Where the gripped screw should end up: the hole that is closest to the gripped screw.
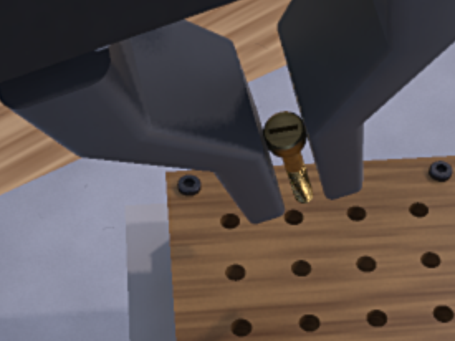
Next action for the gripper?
Tilt the gripped screw's back end 10° right and 18° away from the camera, pivoting on its bottom. Move the gripped screw 0.9 mm right and 2.5 mm towards the camera. Then slide it straight in.
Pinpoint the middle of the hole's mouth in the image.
[301, 268]
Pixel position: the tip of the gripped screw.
[304, 195]
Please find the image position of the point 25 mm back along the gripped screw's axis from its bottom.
[285, 135]
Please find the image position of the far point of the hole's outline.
[302, 260]
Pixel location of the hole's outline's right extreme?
[311, 269]
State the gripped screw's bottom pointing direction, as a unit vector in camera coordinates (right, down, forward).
[0.17, 0.21, 0.96]
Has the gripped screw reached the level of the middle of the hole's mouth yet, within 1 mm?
No
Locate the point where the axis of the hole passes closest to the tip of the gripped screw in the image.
[307, 205]
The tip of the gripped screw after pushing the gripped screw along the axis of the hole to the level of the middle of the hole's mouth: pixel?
[298, 259]
